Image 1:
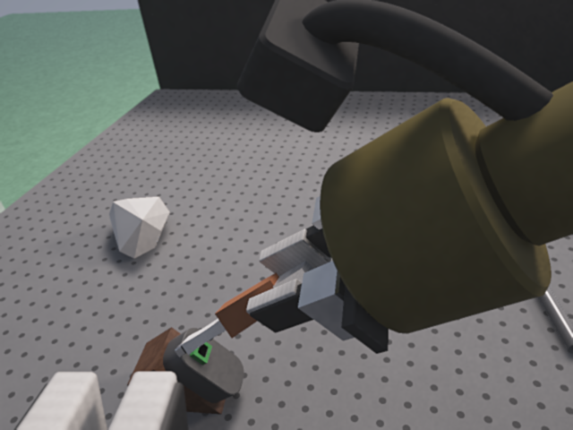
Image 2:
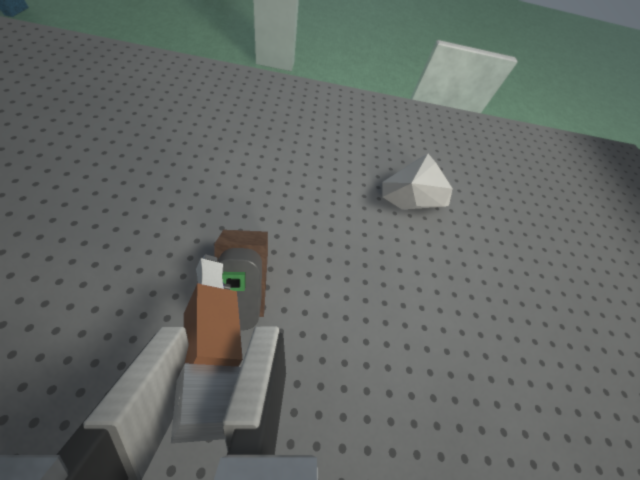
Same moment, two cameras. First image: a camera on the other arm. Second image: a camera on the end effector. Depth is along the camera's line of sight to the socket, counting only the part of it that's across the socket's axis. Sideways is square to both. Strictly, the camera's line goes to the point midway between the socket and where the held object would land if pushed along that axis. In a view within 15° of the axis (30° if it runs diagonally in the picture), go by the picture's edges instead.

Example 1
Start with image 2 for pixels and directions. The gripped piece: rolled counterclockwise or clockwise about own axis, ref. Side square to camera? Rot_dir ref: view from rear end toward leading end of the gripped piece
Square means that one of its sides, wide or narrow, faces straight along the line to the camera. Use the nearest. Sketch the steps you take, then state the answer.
Across its leading end, its midline runs from (202, 258) to (216, 261)
Square to the camera, that would run from (202, 260) to (216, 259)
So it's rolled about 21° clockwise
Answer: Clockwise
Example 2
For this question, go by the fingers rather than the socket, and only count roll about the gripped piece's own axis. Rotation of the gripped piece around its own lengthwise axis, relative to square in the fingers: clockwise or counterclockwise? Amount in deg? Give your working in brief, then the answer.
Across its leading end, its midline runs from (202, 258) to (216, 261)
Square in the fingers, that would run from (202, 261) to (216, 258)
So it's rolled about 31° clockwise
Answer: 31° clockwise
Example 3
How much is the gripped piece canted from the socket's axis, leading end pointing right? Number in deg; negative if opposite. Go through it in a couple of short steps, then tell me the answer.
Leading end at (209, 259)
50 mm back along its center line: (211, 333)
If it were straight, that would be at (172, 323)
The difference has a component of 40.5 px right
At about 3.09 px/mm, that's 40.5 / 3.09 = 13.1 mm
Its rear end leans asin(13.1 / 50) = 15° that way, so its leading end points left
Answer: -15
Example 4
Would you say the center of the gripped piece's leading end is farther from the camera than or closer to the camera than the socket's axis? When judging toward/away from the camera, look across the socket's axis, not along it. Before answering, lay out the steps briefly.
Image 2: leading end at (209, 259), socket at (233, 283)
Image 1: leading end at (179, 351), socket at (203, 349)
Let g be the gap along the axis, d the offset away from image 2's camera, and s the offset to the right in image 2
s ≈ -15.6 mm
In image 2 it looks -8.1 mm out along the axis: 0.51 g + 0.85 d + 0.09 s = -8.1
In image 1 it looks -11.0 mm out along the axis: 0.7 g + 0.16 d + 0.7 s = -11.0
Solving: g = 2.0 mm, d = -9.1 mm
Answer: Closer
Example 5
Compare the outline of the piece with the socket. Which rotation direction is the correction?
Counterclockwise
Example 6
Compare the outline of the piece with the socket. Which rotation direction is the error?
Clockwise
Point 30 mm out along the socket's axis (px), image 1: (239, 329)
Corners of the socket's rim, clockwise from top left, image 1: (201, 342), (208, 347), (205, 357), (197, 352)
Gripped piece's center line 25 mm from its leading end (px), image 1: (216, 327)
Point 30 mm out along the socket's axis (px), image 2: (221, 318)
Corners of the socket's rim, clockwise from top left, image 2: (226, 278), (240, 278), (240, 287), (226, 287)
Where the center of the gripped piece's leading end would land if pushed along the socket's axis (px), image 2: (210, 258)
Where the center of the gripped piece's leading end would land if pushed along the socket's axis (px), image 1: (176, 352)
